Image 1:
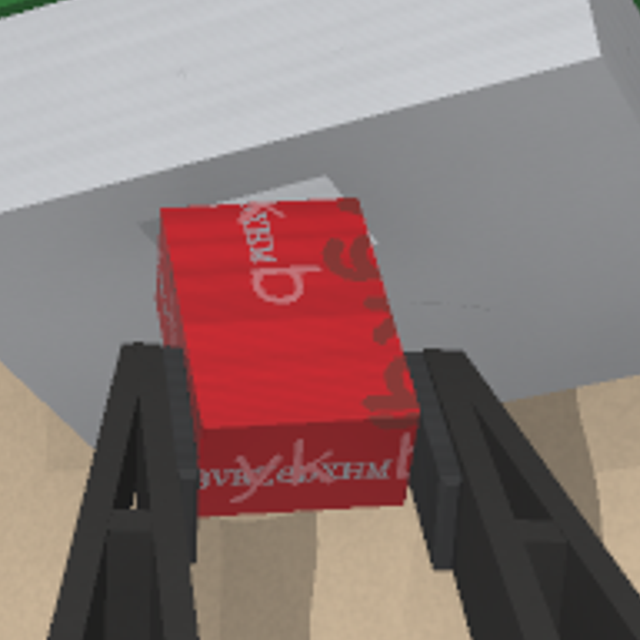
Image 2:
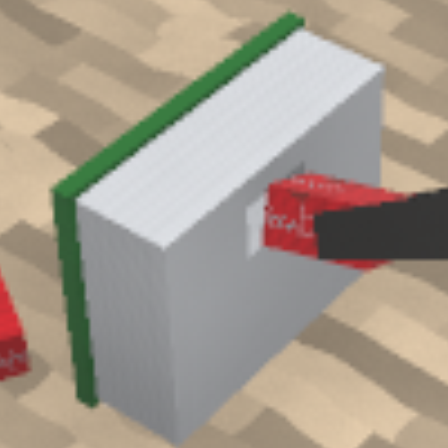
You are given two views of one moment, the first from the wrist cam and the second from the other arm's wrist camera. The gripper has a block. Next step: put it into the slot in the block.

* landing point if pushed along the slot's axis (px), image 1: (252, 227)
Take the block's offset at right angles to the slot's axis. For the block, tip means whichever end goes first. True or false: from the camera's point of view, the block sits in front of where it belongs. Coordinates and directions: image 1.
True
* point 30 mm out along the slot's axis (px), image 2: (402, 272)
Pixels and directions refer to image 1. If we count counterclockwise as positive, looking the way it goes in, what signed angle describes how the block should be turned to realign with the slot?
28°
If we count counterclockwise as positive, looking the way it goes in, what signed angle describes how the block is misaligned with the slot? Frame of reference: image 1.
-28°
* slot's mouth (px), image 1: (257, 233)
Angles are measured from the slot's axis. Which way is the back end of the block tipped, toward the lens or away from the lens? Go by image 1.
Toward the lens
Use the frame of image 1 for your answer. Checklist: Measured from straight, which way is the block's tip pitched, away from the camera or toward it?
The tip is pitched 10° away from the camera.
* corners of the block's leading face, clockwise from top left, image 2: (267, 183), (309, 172), (302, 230), (260, 245)
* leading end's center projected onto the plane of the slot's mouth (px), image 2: (277, 203)
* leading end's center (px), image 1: (254, 247)
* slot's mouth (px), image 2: (277, 208)
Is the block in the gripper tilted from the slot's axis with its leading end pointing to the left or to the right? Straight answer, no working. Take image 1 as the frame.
left
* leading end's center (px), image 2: (285, 207)
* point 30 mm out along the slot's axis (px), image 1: (285, 560)
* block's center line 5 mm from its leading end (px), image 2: (308, 213)
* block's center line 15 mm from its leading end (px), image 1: (286, 384)
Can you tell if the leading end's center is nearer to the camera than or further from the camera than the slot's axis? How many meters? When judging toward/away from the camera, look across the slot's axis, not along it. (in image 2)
0.0009 m nearer
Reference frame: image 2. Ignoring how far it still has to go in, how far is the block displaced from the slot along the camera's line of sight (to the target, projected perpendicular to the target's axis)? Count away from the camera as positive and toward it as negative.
-0.9 mm
